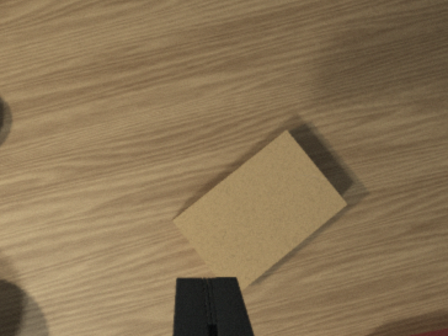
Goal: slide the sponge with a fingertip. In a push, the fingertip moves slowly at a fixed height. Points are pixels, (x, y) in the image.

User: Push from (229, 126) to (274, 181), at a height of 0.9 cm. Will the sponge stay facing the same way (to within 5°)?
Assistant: No.
